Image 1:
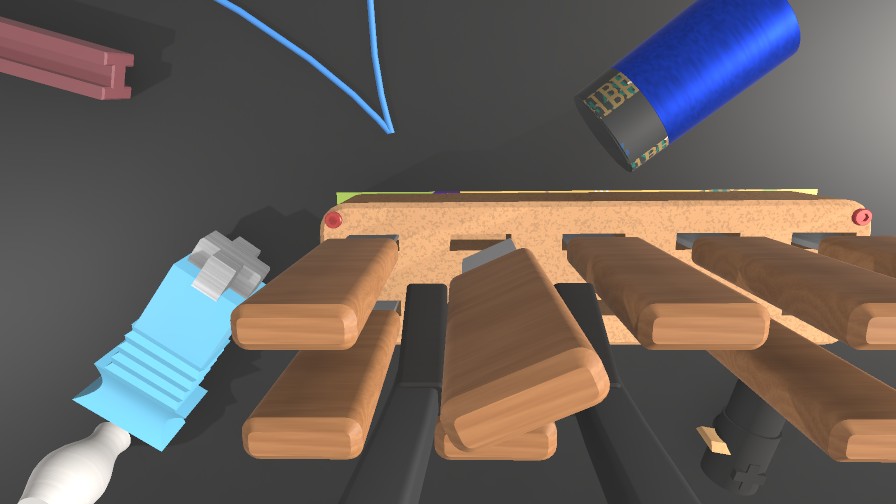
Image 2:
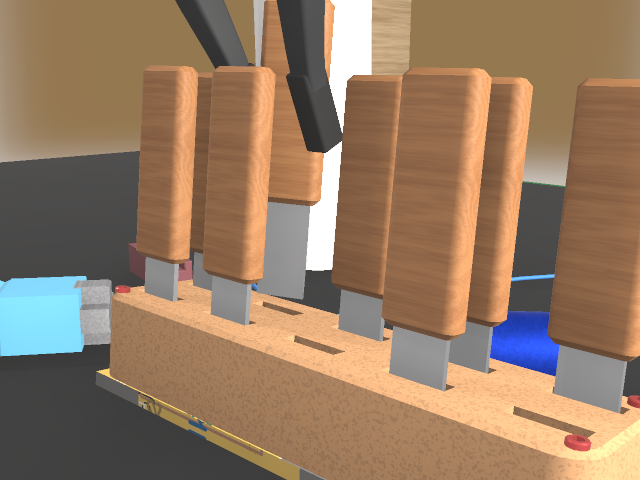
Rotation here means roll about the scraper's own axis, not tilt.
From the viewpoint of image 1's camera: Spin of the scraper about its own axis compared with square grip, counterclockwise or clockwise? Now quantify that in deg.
counterclockwise, 24°
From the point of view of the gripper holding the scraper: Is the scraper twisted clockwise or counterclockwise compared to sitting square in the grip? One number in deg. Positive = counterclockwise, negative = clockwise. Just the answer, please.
24
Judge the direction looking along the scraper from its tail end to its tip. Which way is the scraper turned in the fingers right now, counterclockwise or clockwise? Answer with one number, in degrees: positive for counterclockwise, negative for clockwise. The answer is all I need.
24
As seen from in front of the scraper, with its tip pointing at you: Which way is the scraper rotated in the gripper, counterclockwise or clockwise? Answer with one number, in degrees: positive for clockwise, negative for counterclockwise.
24
